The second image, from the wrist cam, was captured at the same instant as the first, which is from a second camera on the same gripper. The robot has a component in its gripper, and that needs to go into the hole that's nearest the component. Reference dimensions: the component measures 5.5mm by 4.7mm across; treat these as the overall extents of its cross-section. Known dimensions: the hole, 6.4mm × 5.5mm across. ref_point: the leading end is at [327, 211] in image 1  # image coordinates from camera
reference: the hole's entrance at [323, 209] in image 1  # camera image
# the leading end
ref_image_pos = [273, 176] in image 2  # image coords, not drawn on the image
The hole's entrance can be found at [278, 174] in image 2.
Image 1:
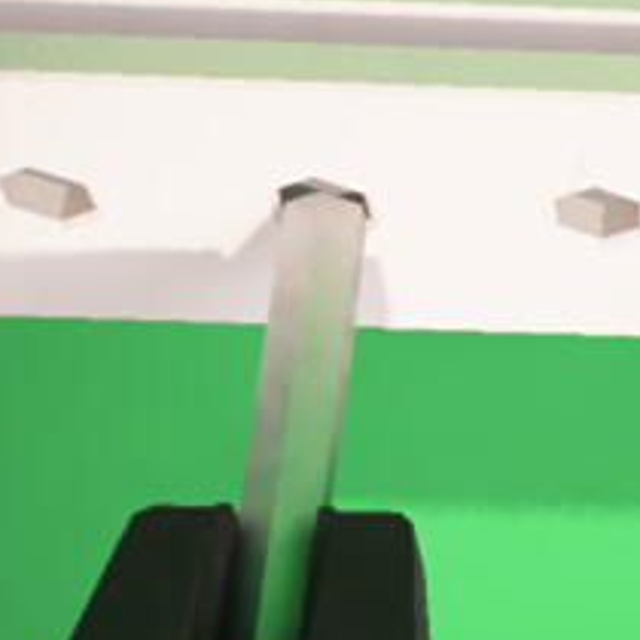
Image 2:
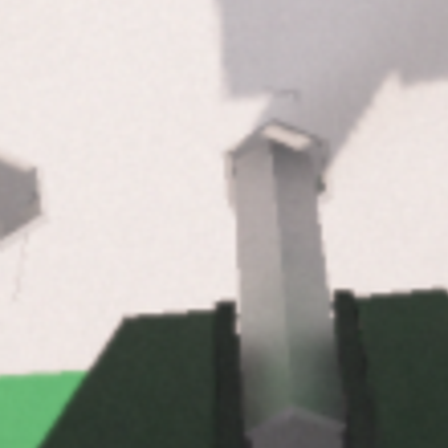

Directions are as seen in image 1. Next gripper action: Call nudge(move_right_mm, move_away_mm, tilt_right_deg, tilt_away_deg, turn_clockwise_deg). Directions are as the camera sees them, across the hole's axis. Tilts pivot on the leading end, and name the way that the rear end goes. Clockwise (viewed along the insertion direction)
nudge(-0.3, 0.1, 0, 0, 0)
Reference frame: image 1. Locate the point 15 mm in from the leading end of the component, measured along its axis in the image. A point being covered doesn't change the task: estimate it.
[298, 419]
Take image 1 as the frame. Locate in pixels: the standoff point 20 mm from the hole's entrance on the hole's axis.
[283, 491]
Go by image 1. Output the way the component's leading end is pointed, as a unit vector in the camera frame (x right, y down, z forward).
[0.00, -0.88, 0.47]
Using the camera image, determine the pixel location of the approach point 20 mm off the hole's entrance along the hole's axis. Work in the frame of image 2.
[293, 331]
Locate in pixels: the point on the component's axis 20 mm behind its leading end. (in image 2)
[287, 333]
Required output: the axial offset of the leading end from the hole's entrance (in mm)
0.2 mm
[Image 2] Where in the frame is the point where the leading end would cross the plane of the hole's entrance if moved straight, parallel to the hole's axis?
[273, 175]
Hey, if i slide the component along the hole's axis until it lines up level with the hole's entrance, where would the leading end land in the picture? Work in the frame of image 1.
[327, 209]
